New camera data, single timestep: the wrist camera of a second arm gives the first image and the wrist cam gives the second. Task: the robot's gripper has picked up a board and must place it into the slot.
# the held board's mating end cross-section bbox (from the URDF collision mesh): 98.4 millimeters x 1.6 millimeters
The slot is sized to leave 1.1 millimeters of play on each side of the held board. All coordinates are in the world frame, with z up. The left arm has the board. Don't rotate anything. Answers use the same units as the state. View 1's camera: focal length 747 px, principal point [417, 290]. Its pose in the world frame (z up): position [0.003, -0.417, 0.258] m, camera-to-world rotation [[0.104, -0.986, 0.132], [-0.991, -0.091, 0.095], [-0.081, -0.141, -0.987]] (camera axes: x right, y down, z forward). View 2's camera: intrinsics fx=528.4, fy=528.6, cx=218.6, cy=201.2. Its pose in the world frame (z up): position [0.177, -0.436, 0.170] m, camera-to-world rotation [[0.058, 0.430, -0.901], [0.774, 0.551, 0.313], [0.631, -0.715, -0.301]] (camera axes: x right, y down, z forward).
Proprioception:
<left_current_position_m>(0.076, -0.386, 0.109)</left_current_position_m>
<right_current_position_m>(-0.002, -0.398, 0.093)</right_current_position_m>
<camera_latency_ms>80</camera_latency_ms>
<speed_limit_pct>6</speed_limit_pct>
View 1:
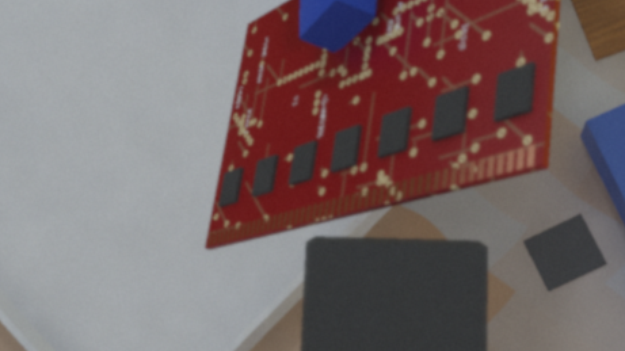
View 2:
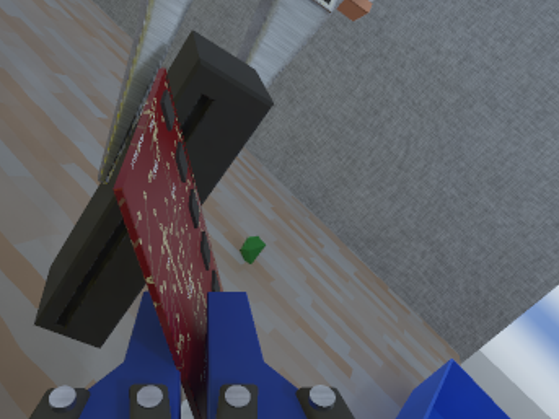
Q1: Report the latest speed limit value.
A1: 6%
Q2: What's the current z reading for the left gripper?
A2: 0.109
